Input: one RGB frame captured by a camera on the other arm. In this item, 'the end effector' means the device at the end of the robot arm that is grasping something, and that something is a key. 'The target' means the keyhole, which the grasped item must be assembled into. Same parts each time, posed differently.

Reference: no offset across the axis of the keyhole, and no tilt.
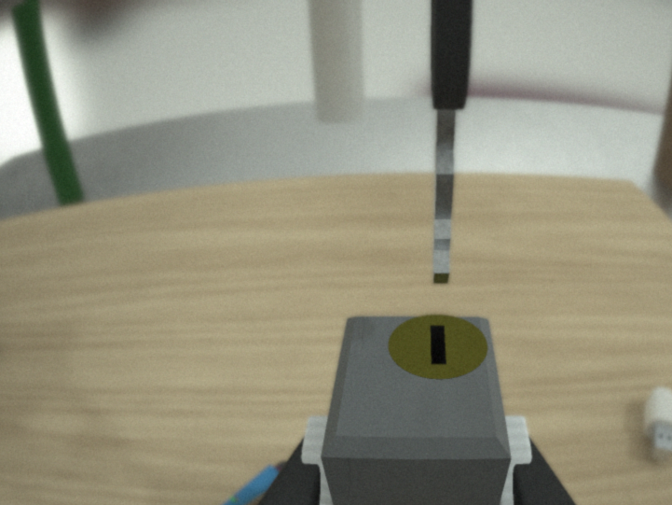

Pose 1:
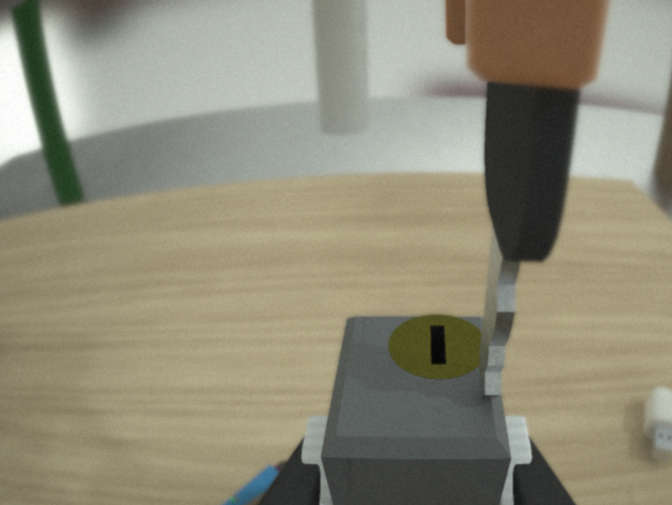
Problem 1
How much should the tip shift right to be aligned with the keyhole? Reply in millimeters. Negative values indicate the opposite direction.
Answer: -7.3
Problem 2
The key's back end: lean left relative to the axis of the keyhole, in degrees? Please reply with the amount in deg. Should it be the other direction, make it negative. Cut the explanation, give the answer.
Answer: 0

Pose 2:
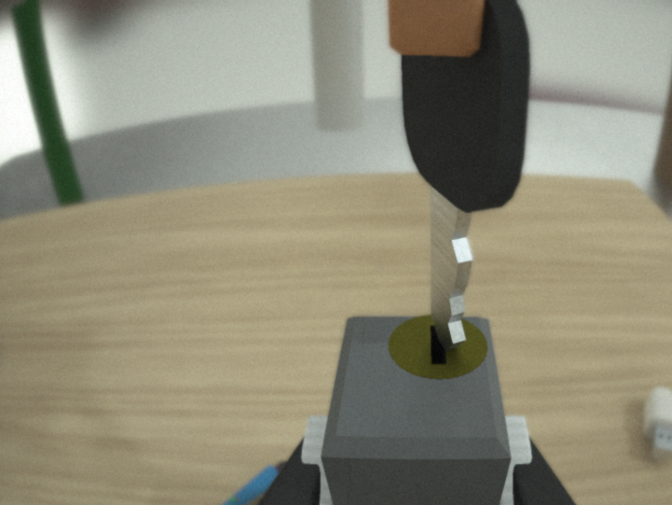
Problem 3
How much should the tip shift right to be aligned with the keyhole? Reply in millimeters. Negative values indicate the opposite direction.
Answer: -1.5
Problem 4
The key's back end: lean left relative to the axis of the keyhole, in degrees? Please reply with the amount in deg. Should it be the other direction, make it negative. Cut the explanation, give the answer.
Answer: +1

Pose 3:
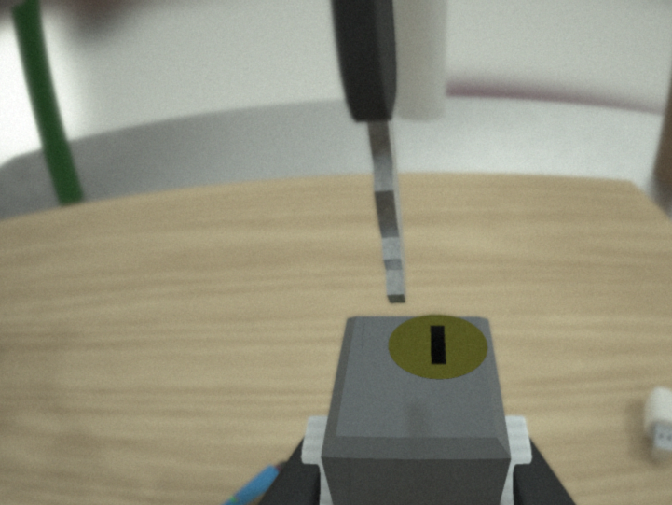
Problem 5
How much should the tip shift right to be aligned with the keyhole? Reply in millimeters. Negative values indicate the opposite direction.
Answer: +5.2
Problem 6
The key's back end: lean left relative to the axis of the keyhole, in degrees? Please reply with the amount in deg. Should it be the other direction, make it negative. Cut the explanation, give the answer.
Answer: +3

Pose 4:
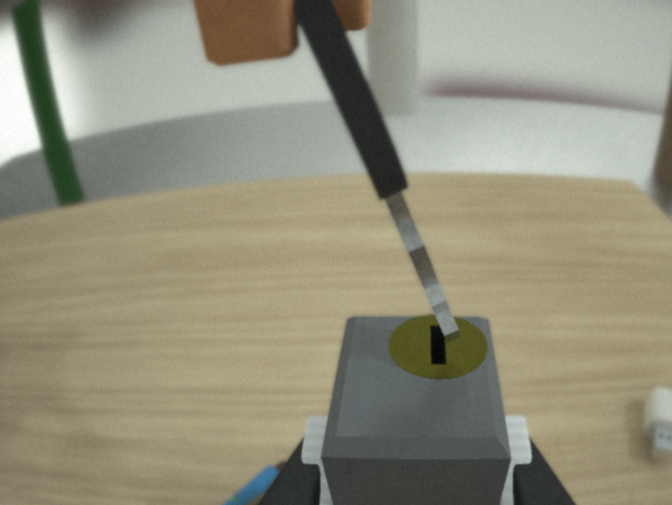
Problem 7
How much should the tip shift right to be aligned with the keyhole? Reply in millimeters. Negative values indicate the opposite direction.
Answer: -1.8
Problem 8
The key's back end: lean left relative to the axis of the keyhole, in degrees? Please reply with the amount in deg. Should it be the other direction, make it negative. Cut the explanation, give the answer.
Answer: +20

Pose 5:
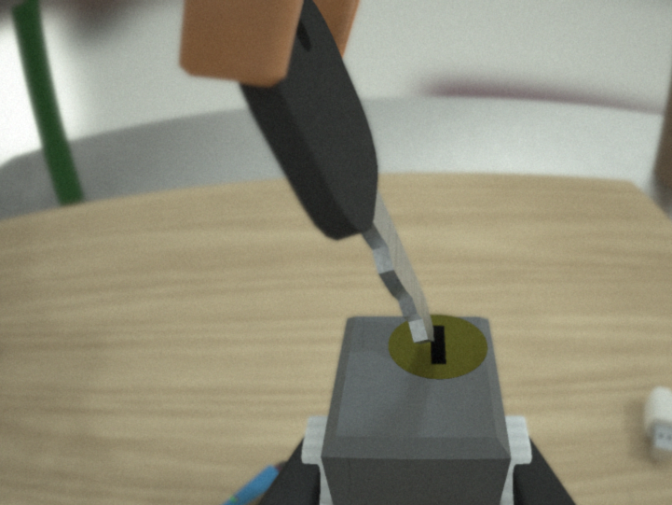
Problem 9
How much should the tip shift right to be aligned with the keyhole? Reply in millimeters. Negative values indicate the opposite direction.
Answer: +1.6
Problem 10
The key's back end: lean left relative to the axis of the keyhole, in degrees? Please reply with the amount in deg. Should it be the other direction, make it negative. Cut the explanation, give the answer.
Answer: +18

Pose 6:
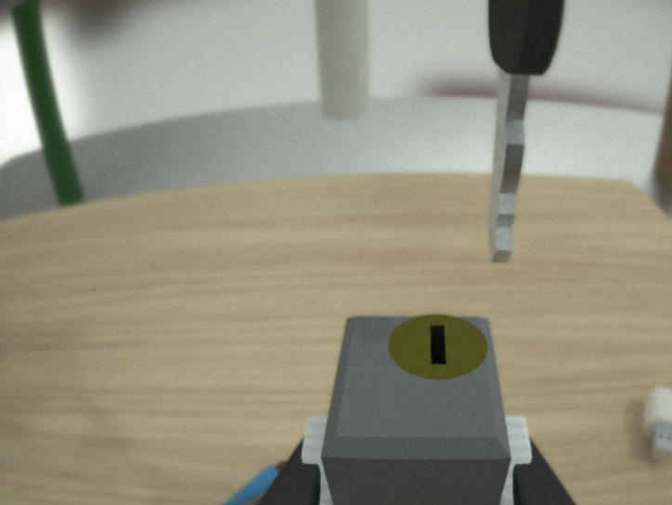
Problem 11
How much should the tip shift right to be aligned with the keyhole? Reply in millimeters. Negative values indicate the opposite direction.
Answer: -7.1
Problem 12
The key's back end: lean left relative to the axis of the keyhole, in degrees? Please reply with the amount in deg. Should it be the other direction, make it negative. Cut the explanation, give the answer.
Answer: 0

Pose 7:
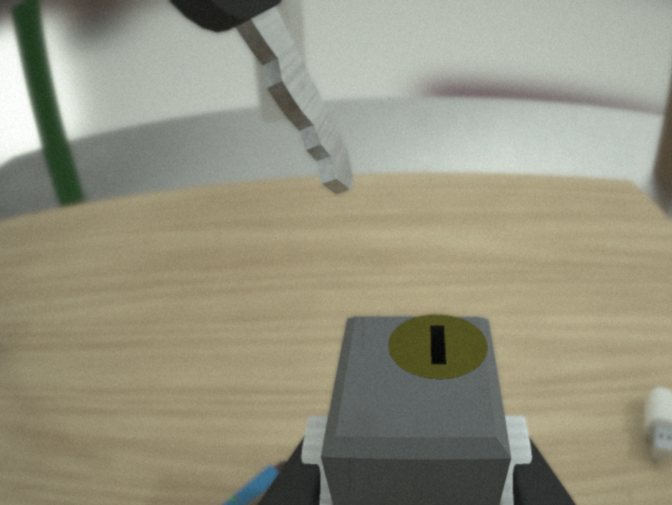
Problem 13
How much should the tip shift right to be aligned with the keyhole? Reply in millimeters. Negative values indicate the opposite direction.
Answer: +11.6
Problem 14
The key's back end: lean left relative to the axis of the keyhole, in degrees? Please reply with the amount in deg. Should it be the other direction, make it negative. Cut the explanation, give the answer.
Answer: +20
